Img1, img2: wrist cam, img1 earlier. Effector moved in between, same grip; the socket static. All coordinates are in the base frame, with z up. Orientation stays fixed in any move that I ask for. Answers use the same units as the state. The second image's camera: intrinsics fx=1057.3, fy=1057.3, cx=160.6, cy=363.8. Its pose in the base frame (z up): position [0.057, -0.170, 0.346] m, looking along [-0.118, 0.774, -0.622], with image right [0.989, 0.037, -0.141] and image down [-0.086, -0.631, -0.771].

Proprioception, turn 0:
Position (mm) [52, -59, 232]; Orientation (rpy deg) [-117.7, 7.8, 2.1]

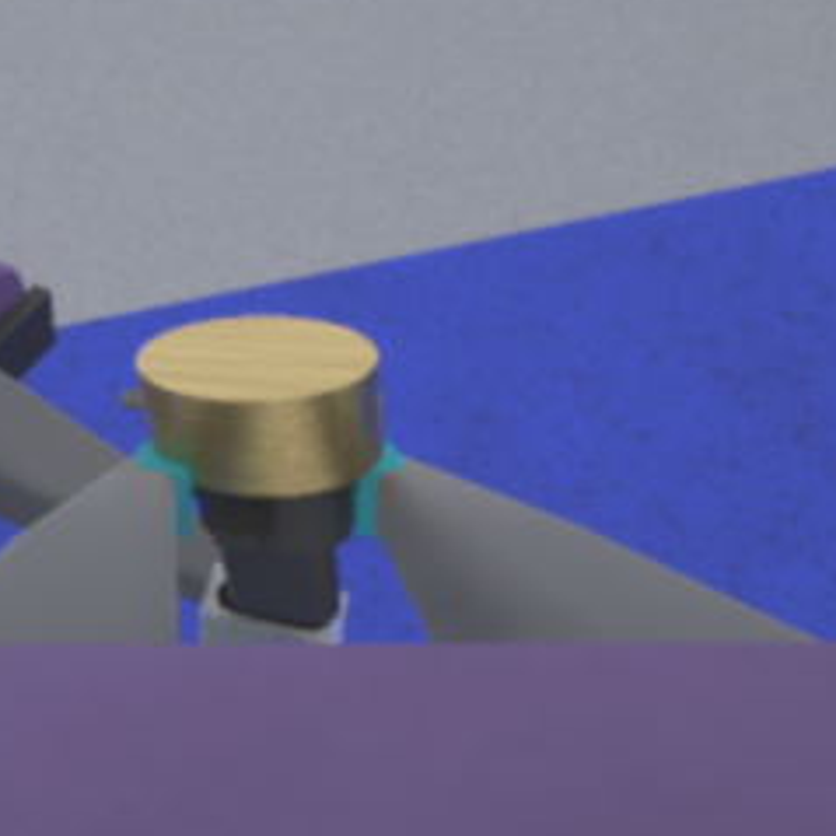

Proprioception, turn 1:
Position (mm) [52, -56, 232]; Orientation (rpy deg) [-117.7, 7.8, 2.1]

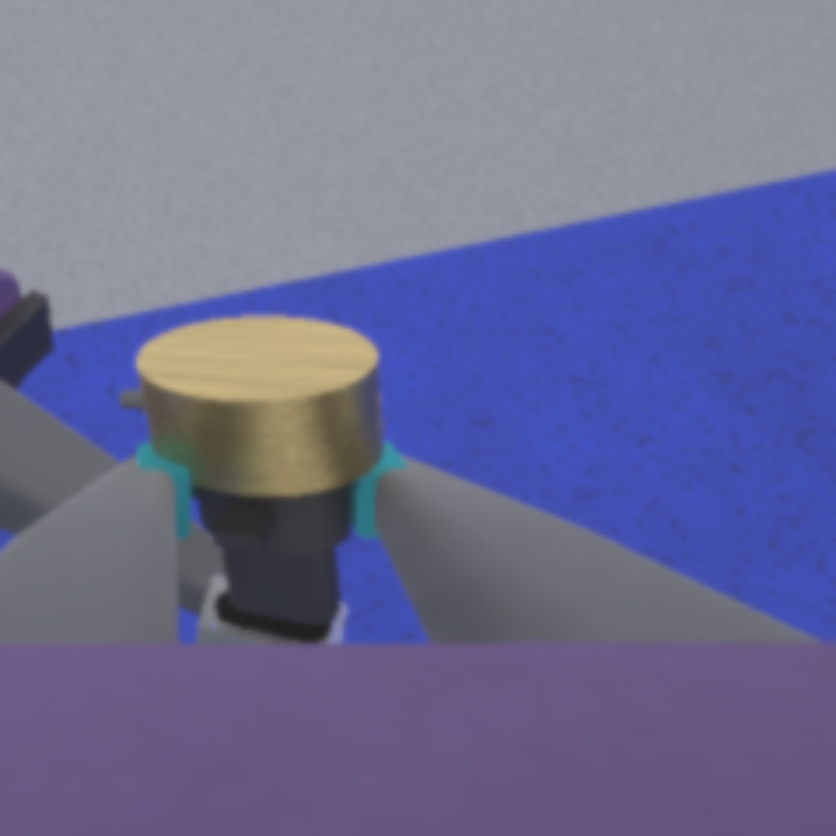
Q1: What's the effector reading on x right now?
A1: 52 mm
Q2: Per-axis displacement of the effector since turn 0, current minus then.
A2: [0, 3, 0]
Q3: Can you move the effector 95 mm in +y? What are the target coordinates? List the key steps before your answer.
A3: Now at [52, -56, 232]
Move by [0, 95, 0]
x: 52 + 0 = 52
y: -56 + 95 = 39
z: 232 + 0 = 232
=> [52, 39, 232]
